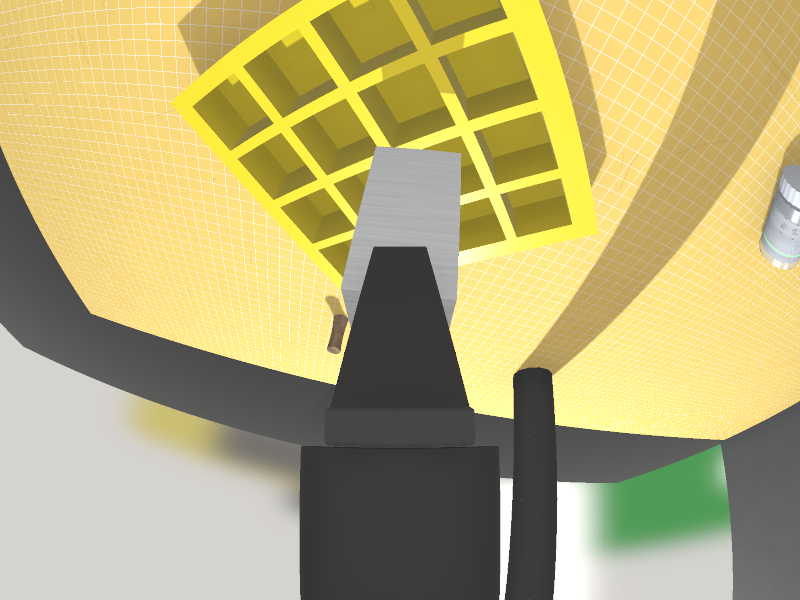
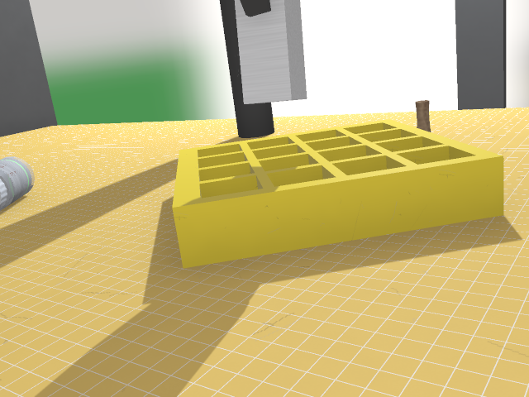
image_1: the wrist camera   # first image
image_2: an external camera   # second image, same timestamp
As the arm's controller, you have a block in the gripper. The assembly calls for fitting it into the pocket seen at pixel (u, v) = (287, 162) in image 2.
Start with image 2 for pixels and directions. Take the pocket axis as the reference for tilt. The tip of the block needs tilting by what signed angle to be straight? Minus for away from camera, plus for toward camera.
-6°
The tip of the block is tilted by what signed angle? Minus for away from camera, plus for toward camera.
+6°
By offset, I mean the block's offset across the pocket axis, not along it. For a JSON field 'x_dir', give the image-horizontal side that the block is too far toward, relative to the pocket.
left
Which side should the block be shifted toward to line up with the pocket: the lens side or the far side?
the lens side
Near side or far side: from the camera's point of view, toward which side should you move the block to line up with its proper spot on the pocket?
Near side
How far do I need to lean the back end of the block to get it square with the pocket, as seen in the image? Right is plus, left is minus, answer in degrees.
-2°
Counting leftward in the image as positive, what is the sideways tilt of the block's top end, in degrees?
-2°
